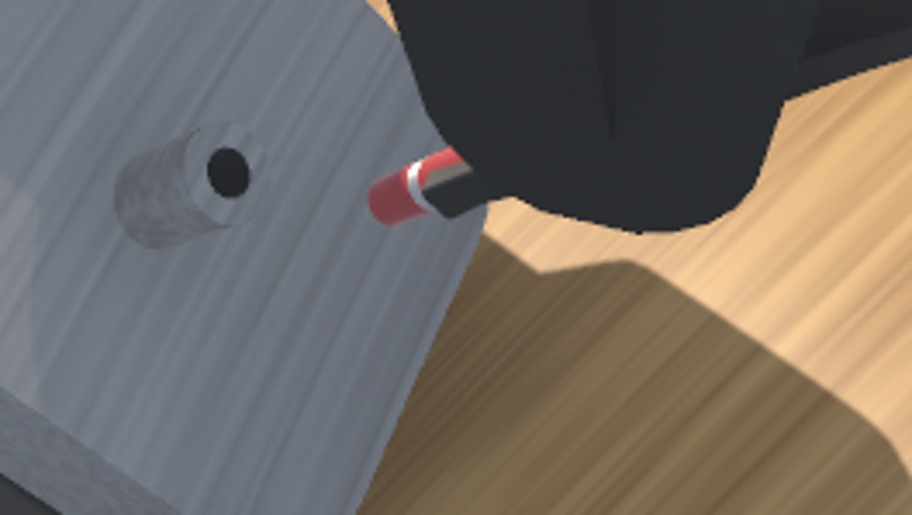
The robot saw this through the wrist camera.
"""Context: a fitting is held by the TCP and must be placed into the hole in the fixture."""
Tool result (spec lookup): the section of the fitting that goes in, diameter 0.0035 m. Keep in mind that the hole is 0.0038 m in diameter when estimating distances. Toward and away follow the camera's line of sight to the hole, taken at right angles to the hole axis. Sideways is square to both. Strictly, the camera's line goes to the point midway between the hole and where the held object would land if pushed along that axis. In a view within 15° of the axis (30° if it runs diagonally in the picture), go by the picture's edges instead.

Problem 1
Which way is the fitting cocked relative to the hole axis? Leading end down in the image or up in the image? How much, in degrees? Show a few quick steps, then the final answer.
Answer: Leading end at (387, 202)
30 mm back along its center line: (741, 69)
If it were straight, that would be at (773, 114)
The difference has a component of 51.1 px up in the image
At about 17.97 px/mm, that's 51.1 / 17.97 = 2.8 mm
Its rear end leans asin(2.8 / 30) = 5° that way, so its leading end points down in the image
Answer: Down, 5 degrees
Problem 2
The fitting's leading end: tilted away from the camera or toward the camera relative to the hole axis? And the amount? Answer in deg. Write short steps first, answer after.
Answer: If it were straight, the fitting would be seen about 45° from end-on
It's seen about 42° from end-on
Its rear end leans 45 - 42 = 3° toward the camera, so its leading end points away from the camera
Answer: Away, 3 degrees
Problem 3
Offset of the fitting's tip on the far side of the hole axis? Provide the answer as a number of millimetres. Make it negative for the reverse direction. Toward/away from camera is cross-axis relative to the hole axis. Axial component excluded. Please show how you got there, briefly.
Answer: Leading end at (387, 202), hole at (228, 173)
Gap along the axis ≈ 9.5 mm
Pushed straight in, it lands at (295, 228)
Its miss has a component of 47.2 px away from the camera
Scale that way ≈ 10.87 px/mm
Offset = 47.2 / 10.87 = 4.3 mm
Answer: 4.3
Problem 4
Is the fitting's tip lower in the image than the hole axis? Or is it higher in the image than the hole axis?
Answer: Lower
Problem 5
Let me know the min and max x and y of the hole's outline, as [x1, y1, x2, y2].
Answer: [207, 147, 250, 199]
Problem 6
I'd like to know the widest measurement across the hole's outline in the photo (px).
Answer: 53 px
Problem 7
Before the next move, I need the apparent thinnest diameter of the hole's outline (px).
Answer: 42 px
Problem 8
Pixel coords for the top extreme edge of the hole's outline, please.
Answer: (220, 147)
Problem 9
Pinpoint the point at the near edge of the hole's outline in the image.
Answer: (208, 179)
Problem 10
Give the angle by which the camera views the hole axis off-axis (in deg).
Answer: 40 degrees
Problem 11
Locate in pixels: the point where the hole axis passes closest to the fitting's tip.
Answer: (319, 140)
